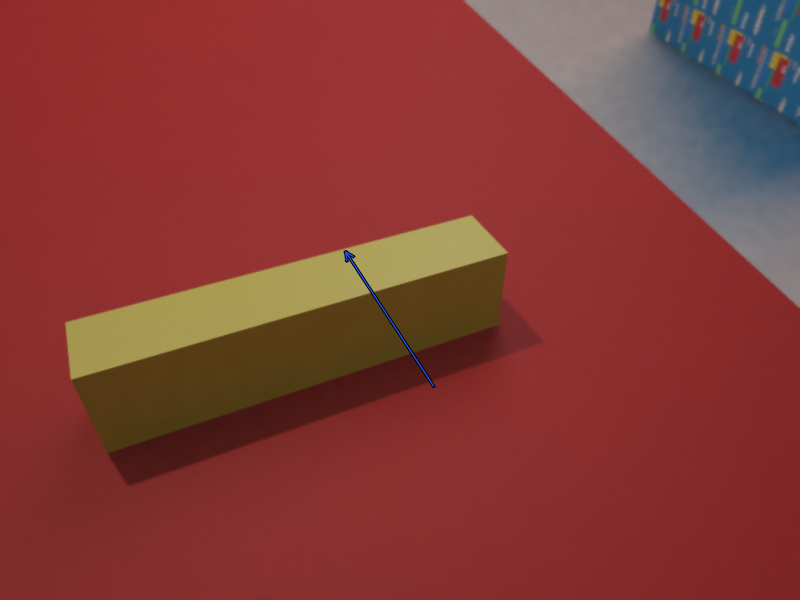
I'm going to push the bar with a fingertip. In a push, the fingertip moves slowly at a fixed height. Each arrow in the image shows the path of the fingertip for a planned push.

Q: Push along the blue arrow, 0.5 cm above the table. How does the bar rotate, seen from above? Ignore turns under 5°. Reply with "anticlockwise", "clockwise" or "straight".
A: anticlockwise
